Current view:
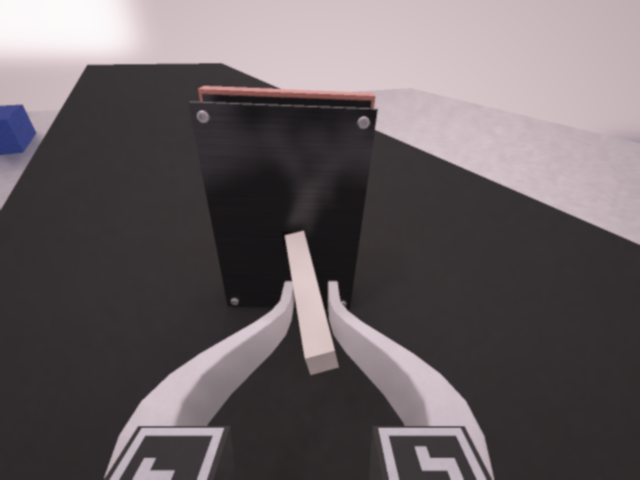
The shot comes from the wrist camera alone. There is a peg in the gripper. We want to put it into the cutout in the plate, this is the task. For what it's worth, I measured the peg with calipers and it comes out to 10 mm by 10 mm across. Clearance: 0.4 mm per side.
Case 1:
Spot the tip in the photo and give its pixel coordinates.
x=296, y=240

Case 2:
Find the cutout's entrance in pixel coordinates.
x=292, y=239

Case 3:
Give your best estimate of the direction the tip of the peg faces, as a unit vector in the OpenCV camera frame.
[-0.18, -0.55, 0.82]

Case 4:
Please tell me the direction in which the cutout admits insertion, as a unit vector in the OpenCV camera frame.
[0.00, -0.56, 0.83]

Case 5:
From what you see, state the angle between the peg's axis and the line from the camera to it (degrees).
35.6

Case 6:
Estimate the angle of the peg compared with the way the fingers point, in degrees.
20.3

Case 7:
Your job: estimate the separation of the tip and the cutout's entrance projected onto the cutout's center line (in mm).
4.4

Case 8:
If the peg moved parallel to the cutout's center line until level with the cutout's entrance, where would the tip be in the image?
x=296, y=236

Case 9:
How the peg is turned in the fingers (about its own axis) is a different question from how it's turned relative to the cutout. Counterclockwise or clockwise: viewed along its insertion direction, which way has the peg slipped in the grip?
It has slipped counterclockwise in the grip.

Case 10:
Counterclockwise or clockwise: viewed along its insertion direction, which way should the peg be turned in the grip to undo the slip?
It should be turned clockwise in the grip.

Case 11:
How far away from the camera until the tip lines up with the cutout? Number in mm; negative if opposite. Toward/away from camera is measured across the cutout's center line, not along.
2.9

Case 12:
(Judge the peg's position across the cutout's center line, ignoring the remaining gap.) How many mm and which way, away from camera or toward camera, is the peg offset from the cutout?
2.9 mm toward the camera.

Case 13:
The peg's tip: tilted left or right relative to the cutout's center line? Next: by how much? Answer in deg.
10.1 degrees left

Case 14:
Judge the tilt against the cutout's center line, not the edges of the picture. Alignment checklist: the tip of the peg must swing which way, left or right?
right

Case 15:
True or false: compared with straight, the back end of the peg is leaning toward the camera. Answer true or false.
true

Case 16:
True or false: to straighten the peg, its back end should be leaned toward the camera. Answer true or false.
false

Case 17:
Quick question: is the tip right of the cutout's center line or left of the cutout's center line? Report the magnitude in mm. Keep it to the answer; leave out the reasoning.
2.2 mm right

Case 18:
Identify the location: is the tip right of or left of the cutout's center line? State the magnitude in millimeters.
2.2 mm right

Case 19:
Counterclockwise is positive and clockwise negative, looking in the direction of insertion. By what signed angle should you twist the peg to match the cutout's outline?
-12.0°
